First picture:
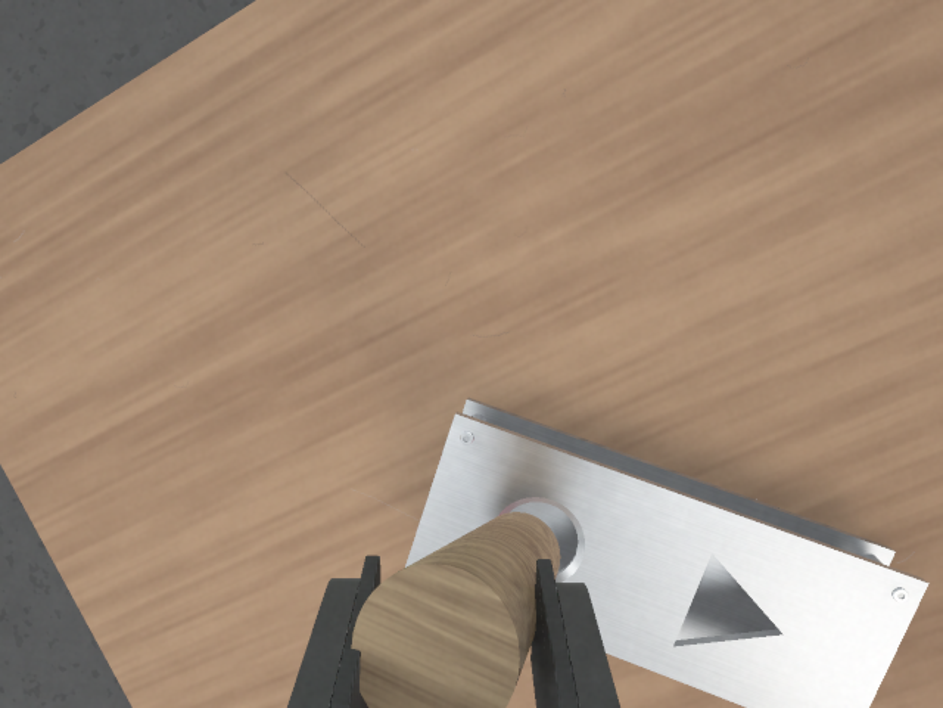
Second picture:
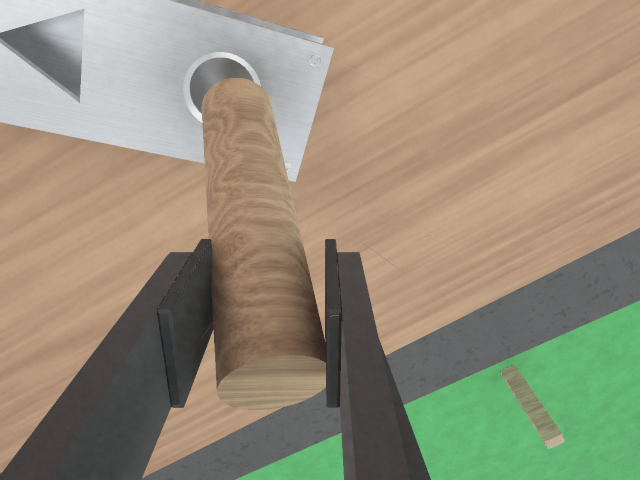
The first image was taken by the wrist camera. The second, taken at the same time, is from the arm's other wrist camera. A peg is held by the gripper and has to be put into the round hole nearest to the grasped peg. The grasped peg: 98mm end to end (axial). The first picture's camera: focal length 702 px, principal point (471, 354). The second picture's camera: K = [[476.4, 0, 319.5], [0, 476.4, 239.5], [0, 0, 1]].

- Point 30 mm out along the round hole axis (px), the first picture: (529, 591)
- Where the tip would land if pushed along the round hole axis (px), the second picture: (236, 97)
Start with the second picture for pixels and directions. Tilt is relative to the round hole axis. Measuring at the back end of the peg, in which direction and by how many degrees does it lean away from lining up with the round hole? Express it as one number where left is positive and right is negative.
-2°
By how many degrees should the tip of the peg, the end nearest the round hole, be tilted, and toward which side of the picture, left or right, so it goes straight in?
2° to the right
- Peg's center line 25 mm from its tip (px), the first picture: (505, 569)
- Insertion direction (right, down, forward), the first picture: [0.16, -0.14, 0.98]
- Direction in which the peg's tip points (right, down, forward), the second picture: [-0.19, -0.73, 0.65]
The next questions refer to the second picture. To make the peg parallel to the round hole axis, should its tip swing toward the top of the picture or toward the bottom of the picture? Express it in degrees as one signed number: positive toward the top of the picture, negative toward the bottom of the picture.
-16
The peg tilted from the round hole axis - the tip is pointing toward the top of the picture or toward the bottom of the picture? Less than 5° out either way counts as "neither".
Up
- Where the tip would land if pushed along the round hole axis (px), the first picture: (522, 534)
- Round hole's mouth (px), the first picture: (537, 542)
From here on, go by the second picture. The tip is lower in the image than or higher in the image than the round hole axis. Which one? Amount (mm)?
2.0 mm lower
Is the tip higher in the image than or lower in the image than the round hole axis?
Lower
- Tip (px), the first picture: (517, 555)
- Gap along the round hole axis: 14.5 mm
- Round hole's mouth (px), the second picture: (223, 92)
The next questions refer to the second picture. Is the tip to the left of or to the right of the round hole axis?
Right
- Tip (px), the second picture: (237, 109)
